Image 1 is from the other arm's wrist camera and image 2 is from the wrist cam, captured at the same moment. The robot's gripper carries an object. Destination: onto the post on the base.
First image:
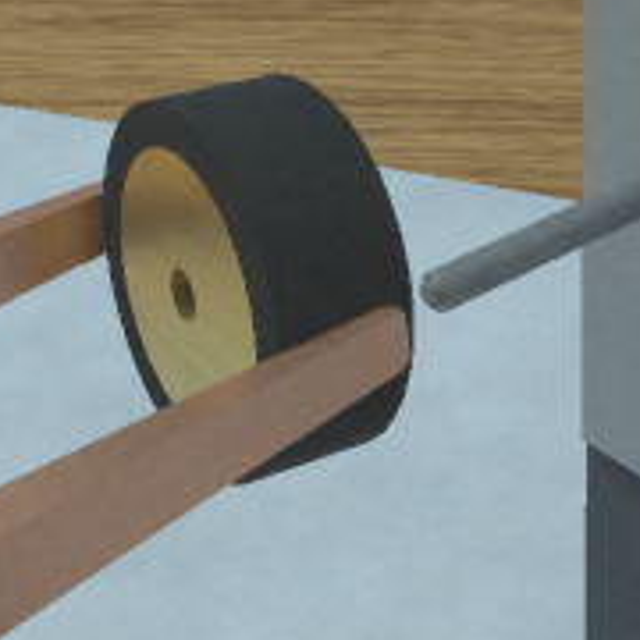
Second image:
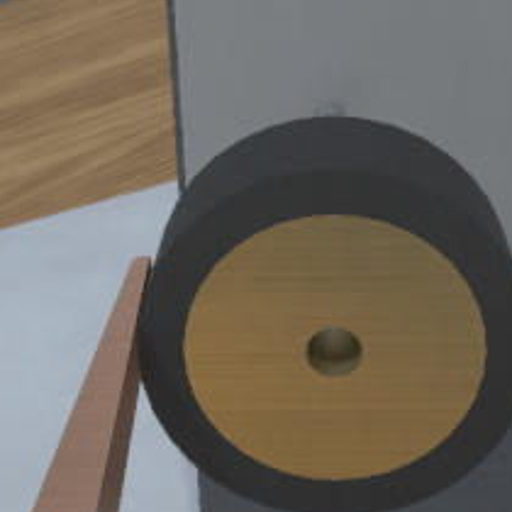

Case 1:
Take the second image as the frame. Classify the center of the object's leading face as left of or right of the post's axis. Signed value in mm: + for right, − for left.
-4.0
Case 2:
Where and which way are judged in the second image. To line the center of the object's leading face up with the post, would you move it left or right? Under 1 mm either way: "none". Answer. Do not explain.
right
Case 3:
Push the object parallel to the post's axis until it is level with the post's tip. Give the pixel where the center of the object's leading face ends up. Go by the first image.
[399, 222]
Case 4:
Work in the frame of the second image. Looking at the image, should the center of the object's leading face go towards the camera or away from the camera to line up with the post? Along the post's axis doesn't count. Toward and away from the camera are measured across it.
away
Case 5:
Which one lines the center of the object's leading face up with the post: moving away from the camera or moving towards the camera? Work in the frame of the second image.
away
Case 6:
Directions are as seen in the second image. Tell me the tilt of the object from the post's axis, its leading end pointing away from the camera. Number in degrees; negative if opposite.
7.0
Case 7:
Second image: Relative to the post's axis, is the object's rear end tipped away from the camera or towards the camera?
towards
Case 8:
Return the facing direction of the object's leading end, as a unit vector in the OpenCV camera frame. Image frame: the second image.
[0.03, -0.29, 0.96]
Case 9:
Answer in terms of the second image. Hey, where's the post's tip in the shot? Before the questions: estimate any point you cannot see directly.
[360, 272]
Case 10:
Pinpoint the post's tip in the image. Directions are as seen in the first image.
[428, 296]
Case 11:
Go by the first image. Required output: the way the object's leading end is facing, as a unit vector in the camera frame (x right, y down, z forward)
[0.75, -0.27, 0.60]
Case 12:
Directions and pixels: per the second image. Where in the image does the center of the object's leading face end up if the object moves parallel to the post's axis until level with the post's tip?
[324, 223]
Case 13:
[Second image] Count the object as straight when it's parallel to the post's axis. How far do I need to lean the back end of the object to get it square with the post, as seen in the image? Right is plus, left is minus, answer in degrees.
3.6°
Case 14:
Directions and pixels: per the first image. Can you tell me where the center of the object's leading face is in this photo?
[312, 260]
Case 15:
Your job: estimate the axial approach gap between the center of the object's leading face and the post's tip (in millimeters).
13.8 mm
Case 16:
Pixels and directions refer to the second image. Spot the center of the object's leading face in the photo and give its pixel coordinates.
[333, 278]
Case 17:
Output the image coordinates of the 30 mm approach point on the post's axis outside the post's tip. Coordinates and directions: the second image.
[386, 410]
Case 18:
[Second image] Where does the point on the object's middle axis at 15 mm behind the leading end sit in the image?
[334, 337]
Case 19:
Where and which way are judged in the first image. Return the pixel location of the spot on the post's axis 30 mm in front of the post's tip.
[237, 387]
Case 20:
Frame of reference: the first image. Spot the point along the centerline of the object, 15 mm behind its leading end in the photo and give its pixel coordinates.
[206, 289]
